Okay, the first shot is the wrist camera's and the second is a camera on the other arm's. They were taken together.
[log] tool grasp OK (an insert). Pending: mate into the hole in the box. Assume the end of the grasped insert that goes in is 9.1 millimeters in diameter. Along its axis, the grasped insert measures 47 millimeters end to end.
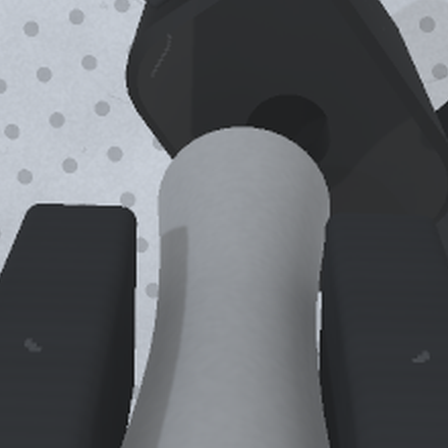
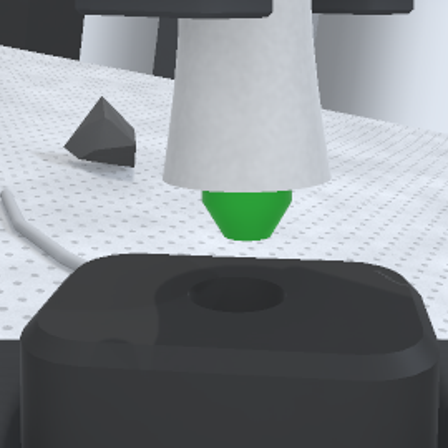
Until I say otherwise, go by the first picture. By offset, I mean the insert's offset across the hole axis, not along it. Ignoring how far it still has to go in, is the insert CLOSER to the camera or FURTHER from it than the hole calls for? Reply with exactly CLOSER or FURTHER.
FURTHER

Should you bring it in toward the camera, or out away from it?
In toward the camera

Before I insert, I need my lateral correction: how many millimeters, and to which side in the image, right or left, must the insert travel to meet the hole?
5 mm, right

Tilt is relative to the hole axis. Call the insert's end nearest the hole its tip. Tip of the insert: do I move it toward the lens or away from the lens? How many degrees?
Away from the lens, 2.9°

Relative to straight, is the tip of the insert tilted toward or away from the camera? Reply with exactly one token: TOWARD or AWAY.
TOWARD

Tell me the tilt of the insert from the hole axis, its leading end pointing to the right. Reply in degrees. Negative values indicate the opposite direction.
2.0

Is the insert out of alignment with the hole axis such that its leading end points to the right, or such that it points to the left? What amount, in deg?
Right, 2.0°
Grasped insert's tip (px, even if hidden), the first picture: (245, 174)
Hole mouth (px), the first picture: (287, 135)
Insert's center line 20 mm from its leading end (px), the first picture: (237, 298)
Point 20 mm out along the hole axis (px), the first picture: (296, 235)
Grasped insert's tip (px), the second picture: (247, 235)
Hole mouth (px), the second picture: (236, 293)
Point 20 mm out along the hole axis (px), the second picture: (238, 85)
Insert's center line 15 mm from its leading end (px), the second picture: (245, 87)
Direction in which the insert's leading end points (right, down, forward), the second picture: [0.01, 1.00, 0.03]
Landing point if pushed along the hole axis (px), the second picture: (246, 275)
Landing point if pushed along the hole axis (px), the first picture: (245, 156)
